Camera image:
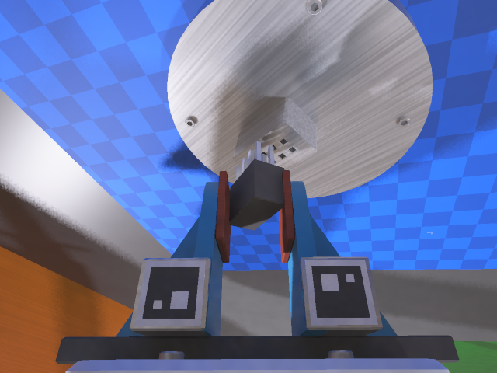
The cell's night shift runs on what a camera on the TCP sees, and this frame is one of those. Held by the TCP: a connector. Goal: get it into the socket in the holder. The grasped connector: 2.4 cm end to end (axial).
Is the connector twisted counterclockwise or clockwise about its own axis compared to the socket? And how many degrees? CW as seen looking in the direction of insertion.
Counterclockwise, 16.2 degrees
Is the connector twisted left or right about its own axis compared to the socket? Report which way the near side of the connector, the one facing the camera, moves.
Left
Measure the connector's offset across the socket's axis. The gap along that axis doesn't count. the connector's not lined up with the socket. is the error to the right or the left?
to the left
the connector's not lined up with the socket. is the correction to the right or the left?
to the right
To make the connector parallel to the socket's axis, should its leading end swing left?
No
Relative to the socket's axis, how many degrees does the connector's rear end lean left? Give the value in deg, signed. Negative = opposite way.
-8.8
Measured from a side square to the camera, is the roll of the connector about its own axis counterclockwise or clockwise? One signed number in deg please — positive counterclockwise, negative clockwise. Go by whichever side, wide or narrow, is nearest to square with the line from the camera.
-27.6
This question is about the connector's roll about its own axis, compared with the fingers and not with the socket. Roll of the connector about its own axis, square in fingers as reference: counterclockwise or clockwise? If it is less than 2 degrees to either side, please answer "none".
Clockwise
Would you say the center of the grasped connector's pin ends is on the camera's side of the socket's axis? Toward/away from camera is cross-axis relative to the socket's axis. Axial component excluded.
Yes
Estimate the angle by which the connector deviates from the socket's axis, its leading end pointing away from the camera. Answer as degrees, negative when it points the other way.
-7.0
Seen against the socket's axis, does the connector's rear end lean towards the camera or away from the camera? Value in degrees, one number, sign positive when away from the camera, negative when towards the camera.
7.0
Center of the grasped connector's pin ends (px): (254, 157)
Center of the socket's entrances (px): (272, 155)
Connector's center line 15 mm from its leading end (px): (254, 192)
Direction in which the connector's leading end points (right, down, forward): [0.00, -0.85, 0.52]
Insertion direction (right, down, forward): [0.14, -0.77, 0.62]
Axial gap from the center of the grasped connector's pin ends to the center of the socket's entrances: 5.2 mm
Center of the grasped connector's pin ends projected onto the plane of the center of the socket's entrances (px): (256, 147)
